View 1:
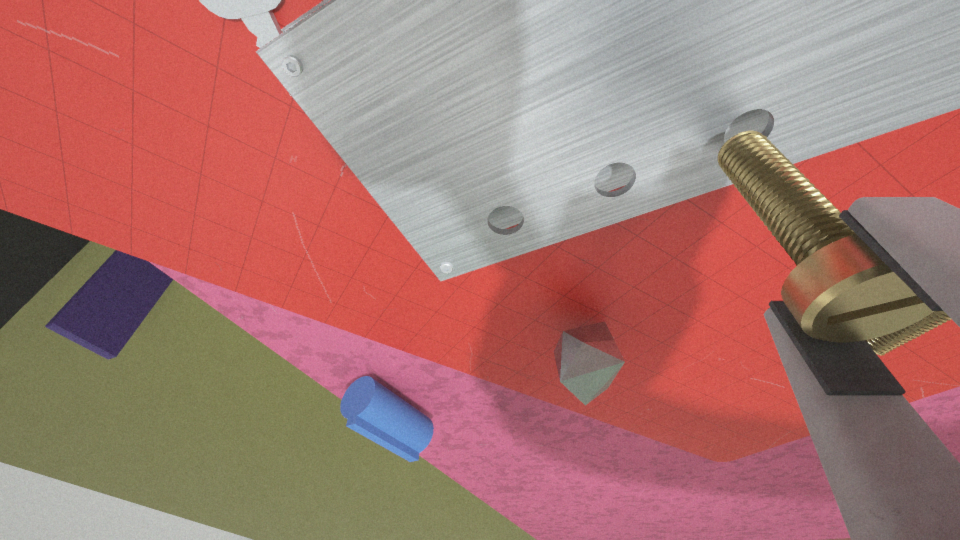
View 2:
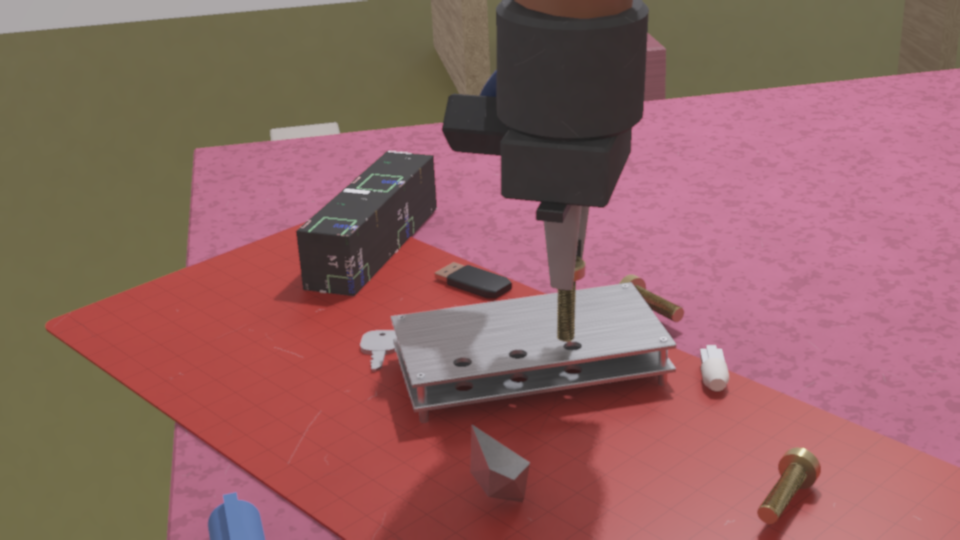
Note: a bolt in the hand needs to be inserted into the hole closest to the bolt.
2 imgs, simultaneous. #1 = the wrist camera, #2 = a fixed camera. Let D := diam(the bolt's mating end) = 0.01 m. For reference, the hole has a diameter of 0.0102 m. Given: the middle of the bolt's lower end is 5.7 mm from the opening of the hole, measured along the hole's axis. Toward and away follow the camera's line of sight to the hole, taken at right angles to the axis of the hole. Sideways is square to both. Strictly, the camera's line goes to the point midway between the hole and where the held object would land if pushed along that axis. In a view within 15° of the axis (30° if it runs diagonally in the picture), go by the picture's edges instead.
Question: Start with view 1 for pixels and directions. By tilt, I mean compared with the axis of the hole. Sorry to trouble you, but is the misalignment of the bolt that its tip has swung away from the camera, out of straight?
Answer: No
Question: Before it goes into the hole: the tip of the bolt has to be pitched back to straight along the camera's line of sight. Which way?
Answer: Away from the lens
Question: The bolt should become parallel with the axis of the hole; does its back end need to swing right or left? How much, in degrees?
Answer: Left, 1.3°
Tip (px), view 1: (740, 150)
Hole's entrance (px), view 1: (748, 131)
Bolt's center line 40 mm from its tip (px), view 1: (855, 281)
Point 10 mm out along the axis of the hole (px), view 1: (768, 153)
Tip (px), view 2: (565, 337)
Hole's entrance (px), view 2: (572, 346)
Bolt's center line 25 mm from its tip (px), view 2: (566, 296)
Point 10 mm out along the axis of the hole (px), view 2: (572, 329)
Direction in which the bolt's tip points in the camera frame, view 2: [0.01, 0.89, 0.46]
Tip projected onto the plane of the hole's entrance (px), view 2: (565, 347)
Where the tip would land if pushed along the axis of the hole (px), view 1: (730, 137)
